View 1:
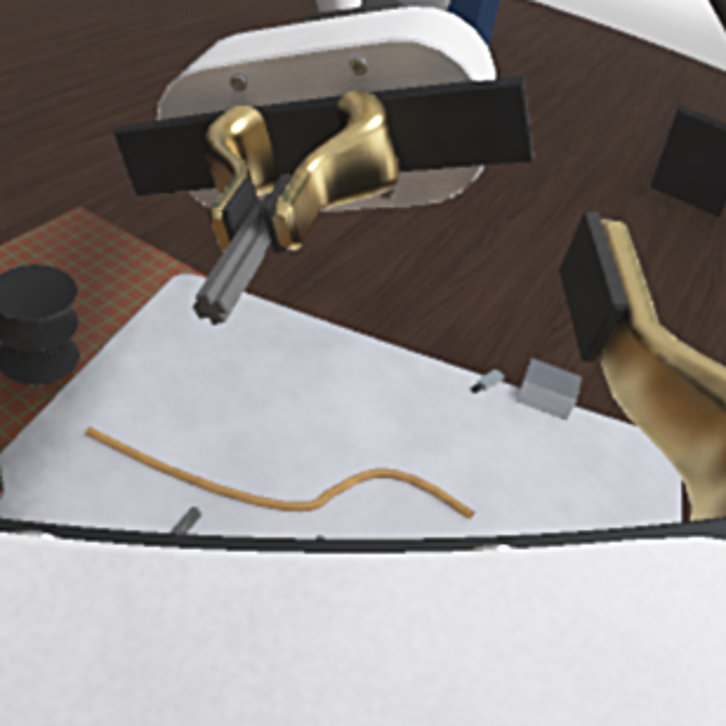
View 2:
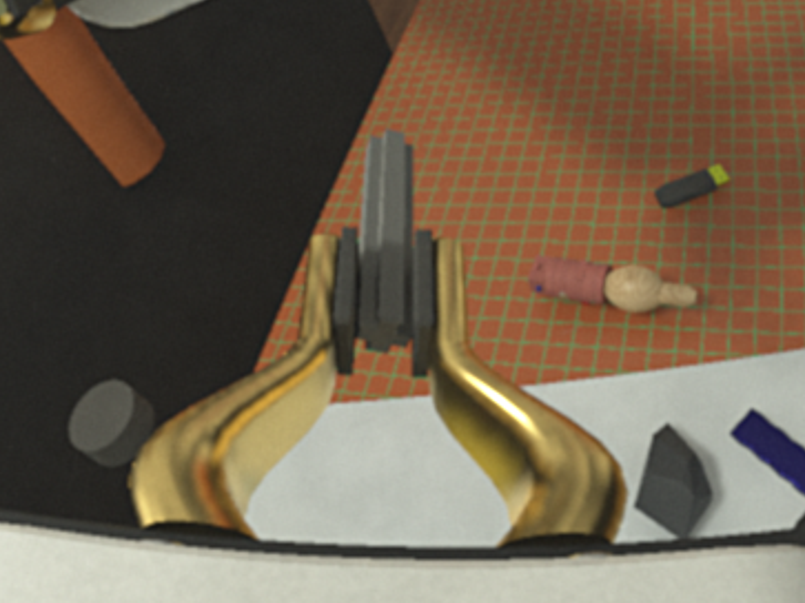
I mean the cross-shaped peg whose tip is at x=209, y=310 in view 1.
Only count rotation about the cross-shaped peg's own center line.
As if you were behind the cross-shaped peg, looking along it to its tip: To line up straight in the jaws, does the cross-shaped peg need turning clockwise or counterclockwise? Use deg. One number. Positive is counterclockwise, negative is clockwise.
14
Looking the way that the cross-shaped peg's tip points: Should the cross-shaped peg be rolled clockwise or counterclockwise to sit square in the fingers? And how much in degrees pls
14° counterclockwise
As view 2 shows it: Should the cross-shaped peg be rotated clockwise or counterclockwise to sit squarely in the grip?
counterclockwise
